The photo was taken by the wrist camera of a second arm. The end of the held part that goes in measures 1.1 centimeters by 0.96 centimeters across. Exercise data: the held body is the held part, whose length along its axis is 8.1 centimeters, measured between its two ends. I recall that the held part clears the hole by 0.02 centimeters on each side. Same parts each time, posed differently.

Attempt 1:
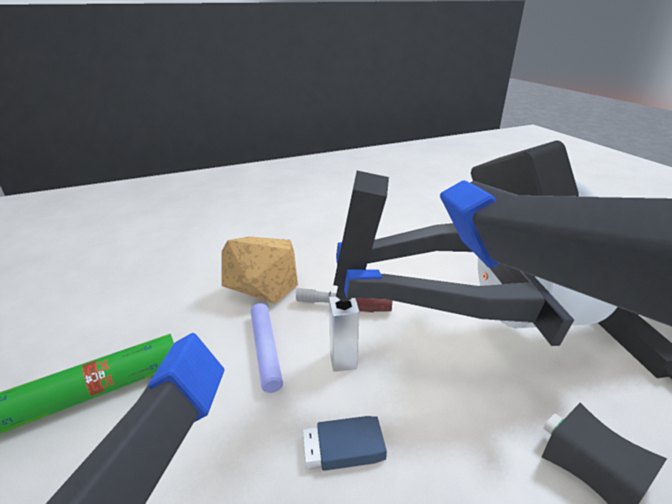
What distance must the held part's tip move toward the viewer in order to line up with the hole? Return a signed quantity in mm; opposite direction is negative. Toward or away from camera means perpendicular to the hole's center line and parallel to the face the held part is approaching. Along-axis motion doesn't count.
0.1
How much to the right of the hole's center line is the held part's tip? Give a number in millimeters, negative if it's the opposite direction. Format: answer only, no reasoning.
0.1
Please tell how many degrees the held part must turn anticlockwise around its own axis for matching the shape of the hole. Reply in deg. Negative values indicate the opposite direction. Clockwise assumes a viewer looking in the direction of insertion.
16

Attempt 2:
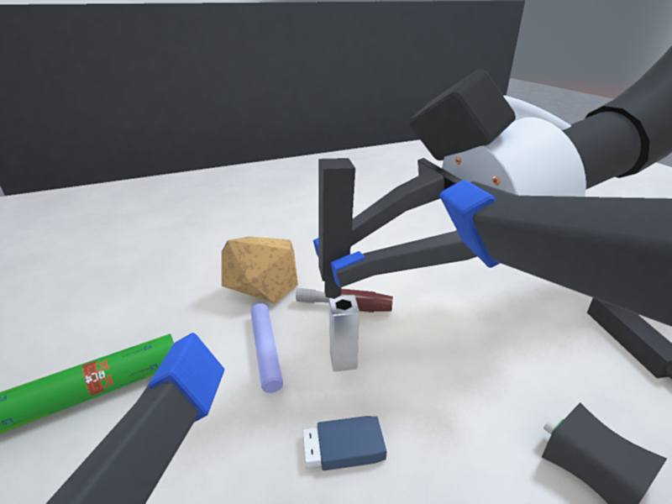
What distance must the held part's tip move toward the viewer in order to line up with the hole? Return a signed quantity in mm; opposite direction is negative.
1.1
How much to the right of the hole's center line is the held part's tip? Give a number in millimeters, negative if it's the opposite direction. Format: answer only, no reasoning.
-6.7
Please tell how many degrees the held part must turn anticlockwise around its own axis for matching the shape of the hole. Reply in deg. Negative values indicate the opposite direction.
-2

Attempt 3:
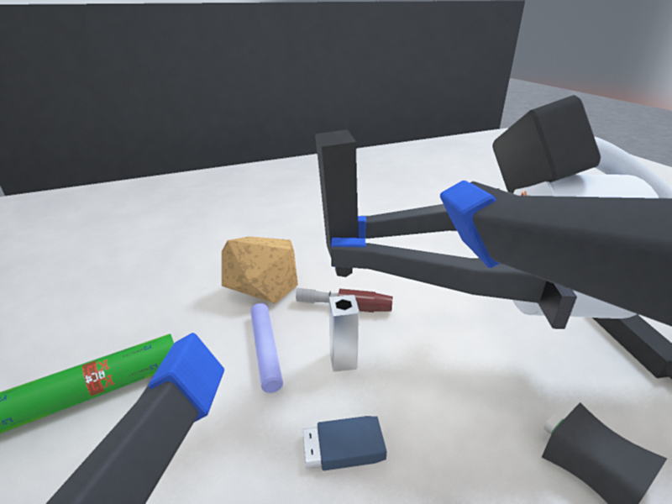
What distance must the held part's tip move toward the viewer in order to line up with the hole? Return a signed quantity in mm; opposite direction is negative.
1.6
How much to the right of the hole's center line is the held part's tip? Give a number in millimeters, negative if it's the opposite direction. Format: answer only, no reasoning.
0.0
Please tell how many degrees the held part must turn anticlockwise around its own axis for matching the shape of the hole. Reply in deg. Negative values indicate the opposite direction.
-4

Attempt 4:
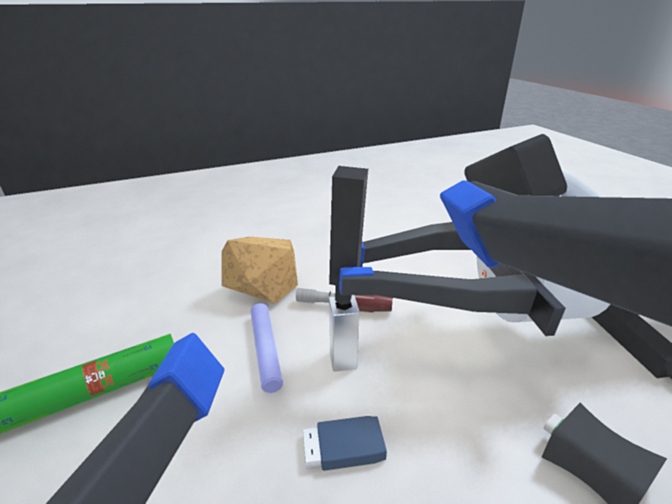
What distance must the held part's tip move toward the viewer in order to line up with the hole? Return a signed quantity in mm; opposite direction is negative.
1.5
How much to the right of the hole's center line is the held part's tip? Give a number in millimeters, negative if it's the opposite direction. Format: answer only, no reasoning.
-0.3
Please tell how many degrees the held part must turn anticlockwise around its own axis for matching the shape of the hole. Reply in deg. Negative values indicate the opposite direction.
19

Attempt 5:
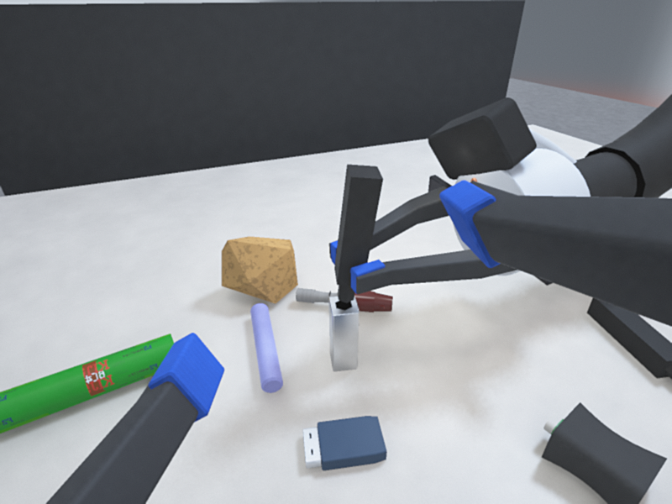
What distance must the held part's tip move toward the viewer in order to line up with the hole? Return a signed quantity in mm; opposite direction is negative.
1.1
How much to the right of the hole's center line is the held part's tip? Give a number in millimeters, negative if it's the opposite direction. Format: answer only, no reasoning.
1.0
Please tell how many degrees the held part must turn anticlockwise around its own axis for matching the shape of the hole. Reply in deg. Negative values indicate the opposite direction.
3

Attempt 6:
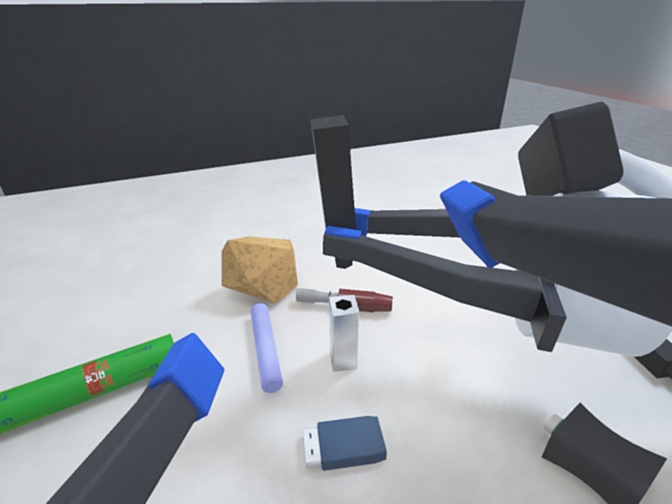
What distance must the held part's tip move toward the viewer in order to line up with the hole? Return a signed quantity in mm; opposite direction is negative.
-0.1
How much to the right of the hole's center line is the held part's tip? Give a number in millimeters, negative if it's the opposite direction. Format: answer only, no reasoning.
0.0
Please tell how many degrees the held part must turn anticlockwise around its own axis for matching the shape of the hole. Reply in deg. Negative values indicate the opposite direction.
1

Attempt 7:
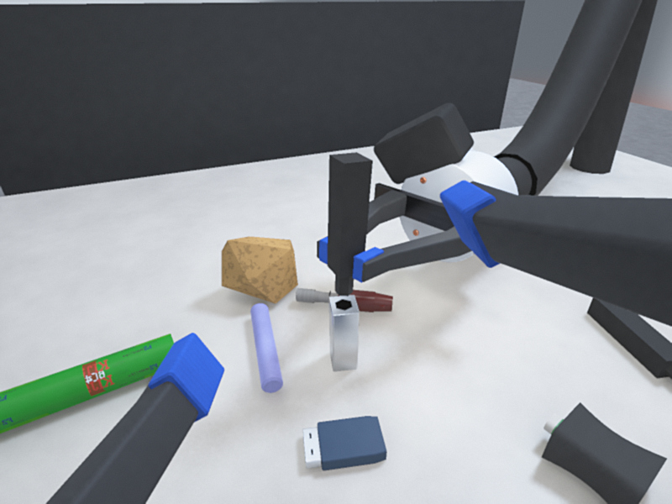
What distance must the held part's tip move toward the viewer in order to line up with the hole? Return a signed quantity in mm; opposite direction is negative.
-0.1
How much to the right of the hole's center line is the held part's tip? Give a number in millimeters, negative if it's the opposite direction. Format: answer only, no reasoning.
0.0
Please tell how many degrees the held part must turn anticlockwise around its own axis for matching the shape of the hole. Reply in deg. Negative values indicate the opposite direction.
-18

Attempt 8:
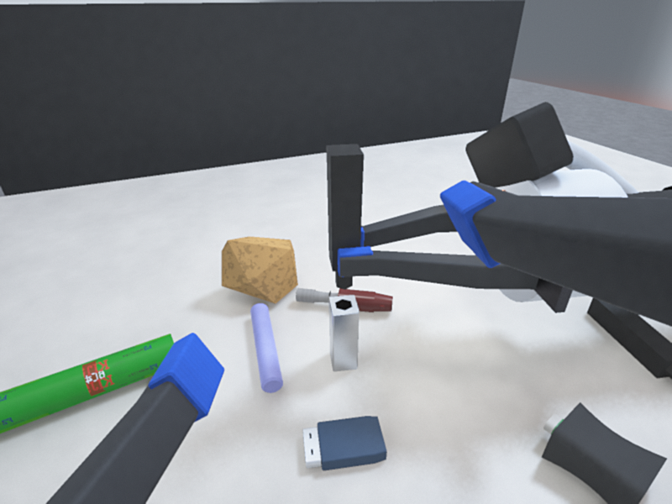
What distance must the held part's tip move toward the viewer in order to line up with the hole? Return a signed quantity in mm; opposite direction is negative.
0.0
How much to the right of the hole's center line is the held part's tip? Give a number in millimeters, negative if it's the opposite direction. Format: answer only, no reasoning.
0.0
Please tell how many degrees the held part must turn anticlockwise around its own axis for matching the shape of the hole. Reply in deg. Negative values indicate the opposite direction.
0
